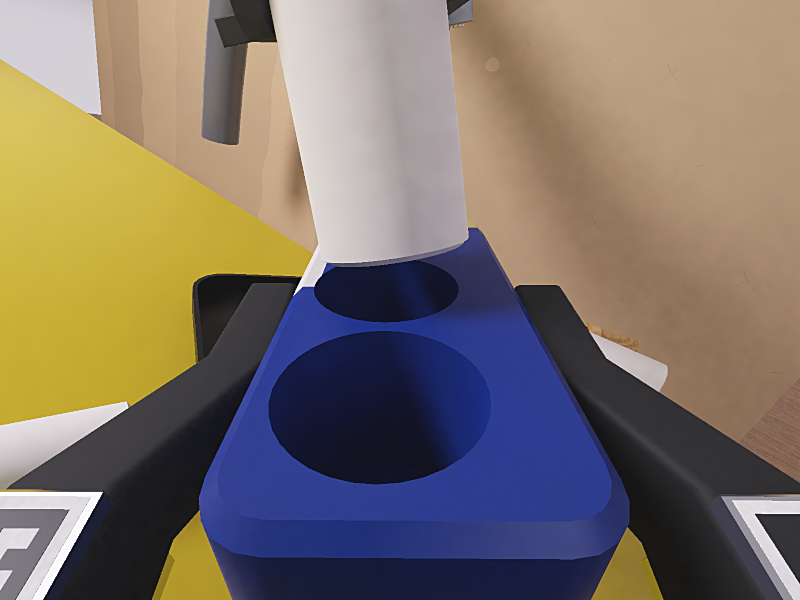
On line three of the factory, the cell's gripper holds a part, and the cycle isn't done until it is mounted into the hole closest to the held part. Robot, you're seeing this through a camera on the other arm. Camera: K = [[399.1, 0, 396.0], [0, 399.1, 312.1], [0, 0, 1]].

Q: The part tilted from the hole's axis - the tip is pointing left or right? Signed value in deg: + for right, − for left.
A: 9

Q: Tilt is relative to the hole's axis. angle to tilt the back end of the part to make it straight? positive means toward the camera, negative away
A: +13°

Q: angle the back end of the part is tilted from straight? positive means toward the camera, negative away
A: -13°

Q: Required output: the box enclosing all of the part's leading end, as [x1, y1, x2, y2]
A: [330, 239, 461, 267]

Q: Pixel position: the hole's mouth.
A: [386, 284]

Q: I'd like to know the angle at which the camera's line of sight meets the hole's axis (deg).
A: 64°

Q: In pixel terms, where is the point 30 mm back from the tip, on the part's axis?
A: [369, 76]

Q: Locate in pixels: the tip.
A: [395, 251]

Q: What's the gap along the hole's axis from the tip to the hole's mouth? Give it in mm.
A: 6.9 mm

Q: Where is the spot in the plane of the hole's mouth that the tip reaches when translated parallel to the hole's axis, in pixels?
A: [395, 284]
